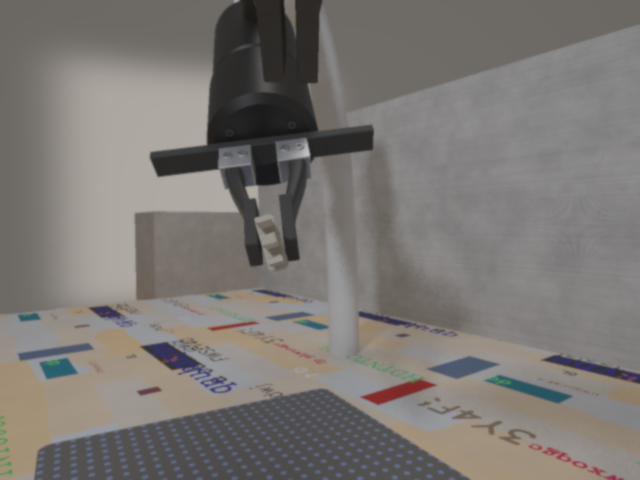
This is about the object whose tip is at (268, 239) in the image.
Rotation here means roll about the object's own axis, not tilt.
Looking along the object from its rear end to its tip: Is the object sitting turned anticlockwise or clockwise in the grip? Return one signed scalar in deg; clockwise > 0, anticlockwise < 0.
+8.9

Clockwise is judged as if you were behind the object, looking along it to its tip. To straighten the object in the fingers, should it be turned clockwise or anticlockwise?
anticlockwise

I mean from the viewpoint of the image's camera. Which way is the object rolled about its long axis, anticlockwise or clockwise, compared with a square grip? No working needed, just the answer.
anticlockwise
